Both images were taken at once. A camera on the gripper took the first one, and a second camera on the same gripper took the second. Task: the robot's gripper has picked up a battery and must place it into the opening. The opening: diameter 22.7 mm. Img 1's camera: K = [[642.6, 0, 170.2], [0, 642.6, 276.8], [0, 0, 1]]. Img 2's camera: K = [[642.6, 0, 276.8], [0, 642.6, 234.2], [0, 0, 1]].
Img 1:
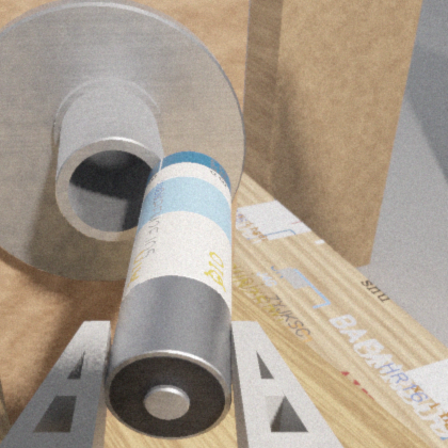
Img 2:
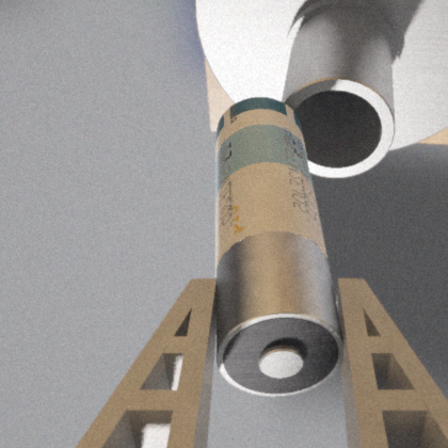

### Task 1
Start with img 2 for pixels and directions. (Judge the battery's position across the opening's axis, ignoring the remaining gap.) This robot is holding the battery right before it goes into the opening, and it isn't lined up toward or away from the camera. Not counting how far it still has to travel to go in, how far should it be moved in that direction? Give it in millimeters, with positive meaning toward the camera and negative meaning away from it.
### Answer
+2.9 mm
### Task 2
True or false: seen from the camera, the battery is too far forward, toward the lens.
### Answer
False
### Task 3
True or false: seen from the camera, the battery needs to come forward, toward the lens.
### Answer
True
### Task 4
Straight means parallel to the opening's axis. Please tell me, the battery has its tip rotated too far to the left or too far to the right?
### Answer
Too far to the left.
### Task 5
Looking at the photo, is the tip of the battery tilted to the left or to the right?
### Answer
To the left.
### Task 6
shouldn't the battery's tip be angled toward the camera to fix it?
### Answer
yes
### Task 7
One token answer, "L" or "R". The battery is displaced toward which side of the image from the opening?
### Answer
L
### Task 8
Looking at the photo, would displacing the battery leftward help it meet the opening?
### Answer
No
